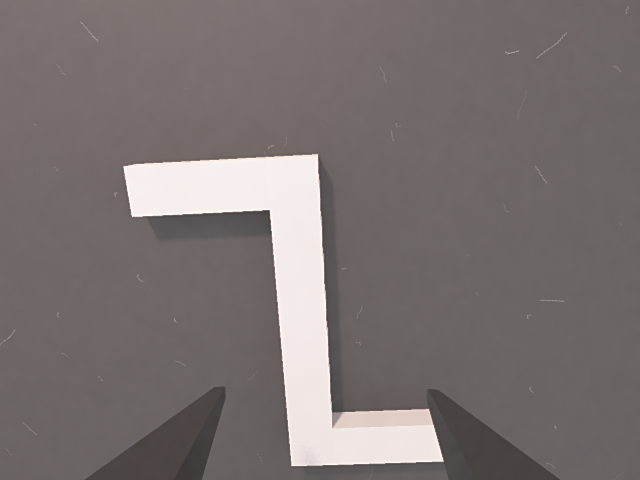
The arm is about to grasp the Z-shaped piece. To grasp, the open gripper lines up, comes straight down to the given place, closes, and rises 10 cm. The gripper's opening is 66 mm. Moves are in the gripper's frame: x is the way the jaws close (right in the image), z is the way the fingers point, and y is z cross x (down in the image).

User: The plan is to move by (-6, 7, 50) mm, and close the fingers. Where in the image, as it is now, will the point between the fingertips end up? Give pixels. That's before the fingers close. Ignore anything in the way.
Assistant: (311, 340)

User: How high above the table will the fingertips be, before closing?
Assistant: 6 mm

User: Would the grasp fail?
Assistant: No.

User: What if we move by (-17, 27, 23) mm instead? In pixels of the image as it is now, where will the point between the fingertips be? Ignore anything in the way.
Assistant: (283, 416)

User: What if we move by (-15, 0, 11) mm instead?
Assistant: (283, 373)

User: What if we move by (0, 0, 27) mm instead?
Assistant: (326, 350)

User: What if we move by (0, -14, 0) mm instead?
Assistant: (326, 353)

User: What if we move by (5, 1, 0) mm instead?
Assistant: (339, 394)

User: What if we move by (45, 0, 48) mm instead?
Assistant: (430, 328)
